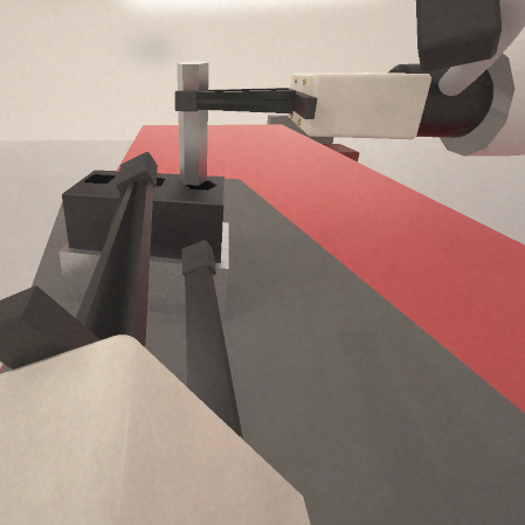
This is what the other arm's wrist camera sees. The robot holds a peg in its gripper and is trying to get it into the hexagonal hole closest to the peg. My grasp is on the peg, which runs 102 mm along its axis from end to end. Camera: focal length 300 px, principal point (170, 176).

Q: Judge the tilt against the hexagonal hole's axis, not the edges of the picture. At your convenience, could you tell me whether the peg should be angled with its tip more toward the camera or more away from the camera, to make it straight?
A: Toward

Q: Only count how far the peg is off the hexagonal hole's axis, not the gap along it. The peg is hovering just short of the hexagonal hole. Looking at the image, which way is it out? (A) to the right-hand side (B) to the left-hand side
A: B

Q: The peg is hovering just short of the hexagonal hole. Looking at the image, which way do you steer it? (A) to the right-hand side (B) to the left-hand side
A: A

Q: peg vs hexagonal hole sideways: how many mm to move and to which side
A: 7.0 mm, right
